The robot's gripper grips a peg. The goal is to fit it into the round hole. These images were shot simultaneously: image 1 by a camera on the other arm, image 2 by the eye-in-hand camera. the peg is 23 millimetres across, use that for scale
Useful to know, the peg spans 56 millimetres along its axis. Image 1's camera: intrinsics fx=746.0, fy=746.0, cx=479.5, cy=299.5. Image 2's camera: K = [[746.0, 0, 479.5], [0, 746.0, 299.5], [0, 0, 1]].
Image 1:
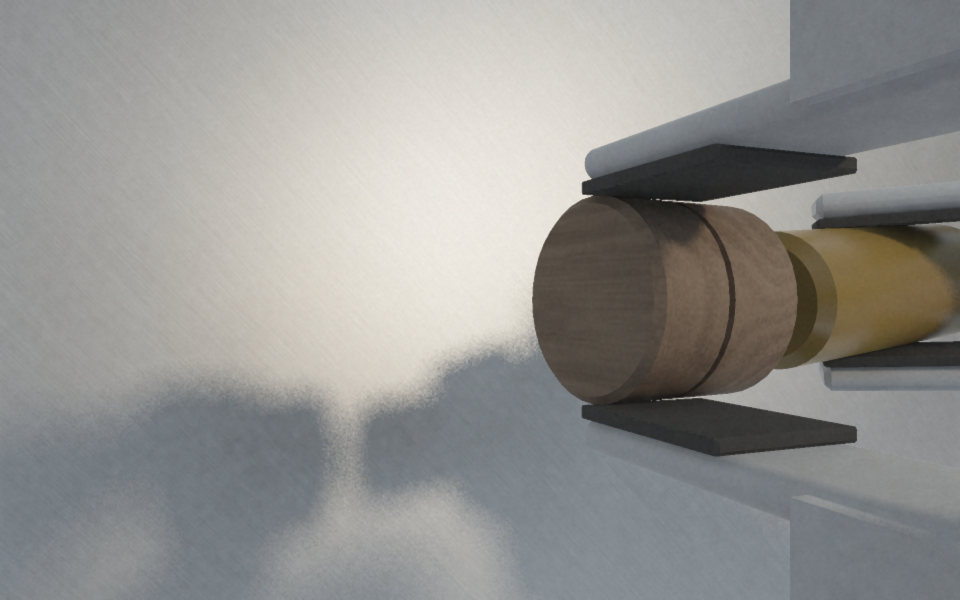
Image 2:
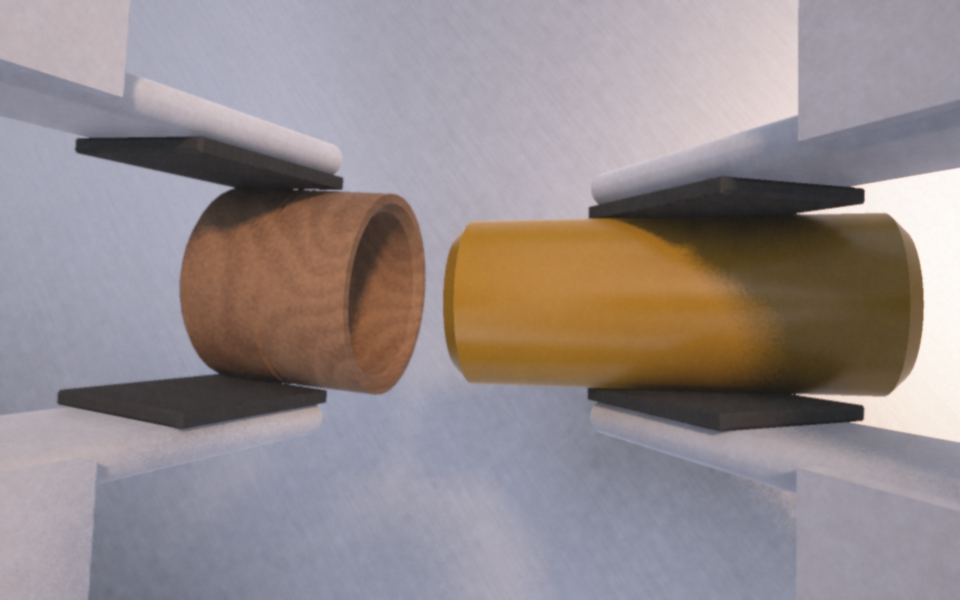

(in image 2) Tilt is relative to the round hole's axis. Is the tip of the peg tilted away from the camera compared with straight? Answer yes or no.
no
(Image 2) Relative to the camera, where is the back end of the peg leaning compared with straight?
Away from the camera
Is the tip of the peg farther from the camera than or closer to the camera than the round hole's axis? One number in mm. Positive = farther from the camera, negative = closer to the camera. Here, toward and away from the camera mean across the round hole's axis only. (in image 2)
0.0
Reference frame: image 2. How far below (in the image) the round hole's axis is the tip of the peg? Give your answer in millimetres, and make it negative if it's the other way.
0.2
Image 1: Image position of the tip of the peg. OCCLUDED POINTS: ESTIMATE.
(764, 301)
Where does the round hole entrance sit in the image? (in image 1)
(716, 299)
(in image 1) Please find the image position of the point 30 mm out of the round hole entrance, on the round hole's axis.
(835, 299)
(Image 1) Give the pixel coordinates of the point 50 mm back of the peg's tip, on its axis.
(921, 282)
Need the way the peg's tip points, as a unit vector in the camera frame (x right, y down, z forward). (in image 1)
[-0.84, 0.08, -0.54]
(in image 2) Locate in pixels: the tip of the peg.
(461, 302)
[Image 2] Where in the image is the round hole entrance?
(389, 294)
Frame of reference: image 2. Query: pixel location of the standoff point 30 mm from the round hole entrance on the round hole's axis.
(594, 312)
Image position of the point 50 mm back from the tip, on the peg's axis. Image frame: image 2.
(842, 304)
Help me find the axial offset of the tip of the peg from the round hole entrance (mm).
11.2 mm
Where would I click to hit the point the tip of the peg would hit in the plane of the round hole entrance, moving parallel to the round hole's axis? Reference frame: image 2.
(389, 296)
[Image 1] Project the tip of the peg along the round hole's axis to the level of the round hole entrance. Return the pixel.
(716, 301)
